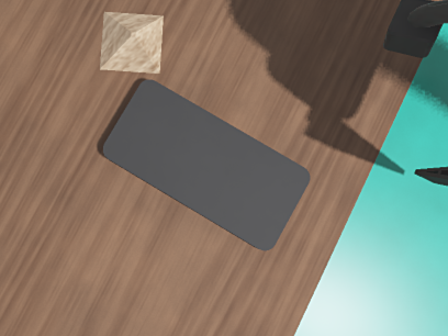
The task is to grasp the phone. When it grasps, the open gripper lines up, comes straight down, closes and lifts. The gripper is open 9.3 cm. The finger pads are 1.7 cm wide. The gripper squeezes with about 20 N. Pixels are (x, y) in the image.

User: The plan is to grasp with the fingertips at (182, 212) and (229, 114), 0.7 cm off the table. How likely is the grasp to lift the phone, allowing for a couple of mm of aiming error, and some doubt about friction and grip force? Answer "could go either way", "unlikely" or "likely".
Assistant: likely
